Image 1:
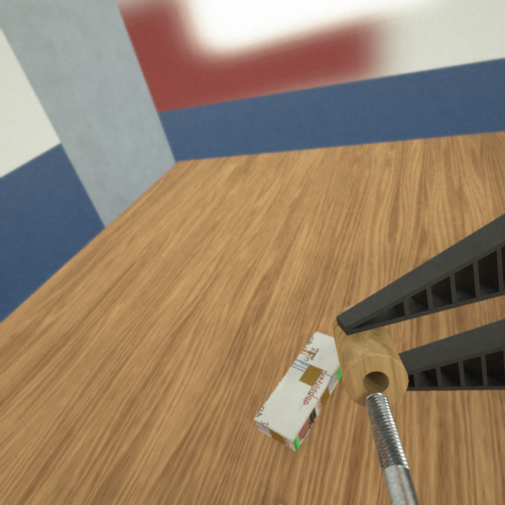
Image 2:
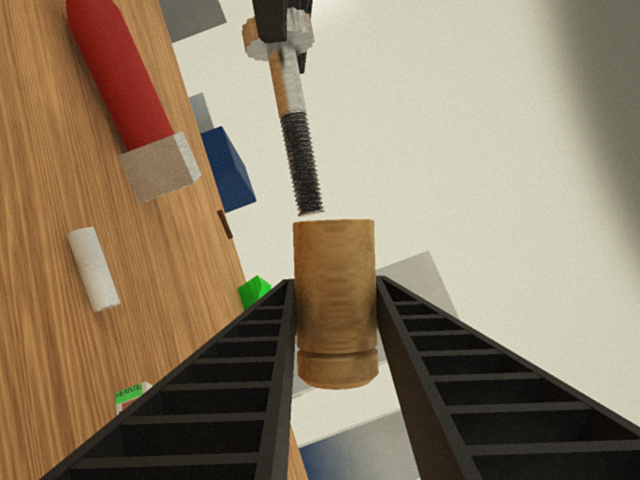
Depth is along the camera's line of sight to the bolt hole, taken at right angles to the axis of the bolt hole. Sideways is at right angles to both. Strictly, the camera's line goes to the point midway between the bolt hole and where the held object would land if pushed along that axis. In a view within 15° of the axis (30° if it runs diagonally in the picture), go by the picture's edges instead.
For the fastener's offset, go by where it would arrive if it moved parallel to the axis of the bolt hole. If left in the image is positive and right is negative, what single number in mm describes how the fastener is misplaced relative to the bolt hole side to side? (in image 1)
+1.7 mm

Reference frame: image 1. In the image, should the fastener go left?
No

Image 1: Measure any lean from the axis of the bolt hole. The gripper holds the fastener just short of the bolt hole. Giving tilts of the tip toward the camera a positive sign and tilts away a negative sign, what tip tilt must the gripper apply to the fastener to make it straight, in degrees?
-8°

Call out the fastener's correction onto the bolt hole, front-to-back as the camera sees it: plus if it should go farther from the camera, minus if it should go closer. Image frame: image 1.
-5.6 mm
